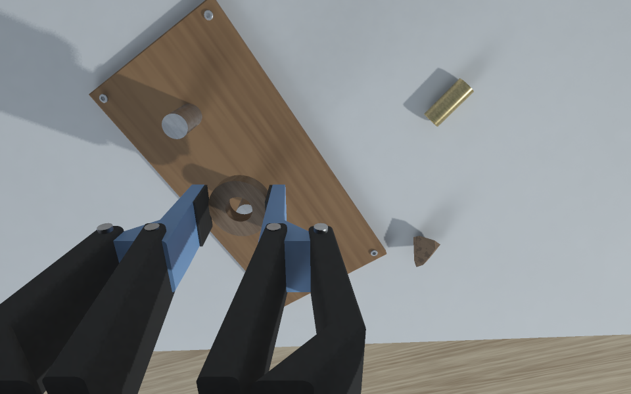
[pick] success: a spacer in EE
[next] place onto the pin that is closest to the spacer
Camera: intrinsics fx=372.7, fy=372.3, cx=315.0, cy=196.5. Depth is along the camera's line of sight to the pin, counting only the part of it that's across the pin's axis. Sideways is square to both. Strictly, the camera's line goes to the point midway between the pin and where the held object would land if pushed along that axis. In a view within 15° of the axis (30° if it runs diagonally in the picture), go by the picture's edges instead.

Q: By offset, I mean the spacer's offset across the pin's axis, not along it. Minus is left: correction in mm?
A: 4.1 mm
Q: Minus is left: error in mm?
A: -4.1 mm
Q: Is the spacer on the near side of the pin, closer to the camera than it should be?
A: Yes
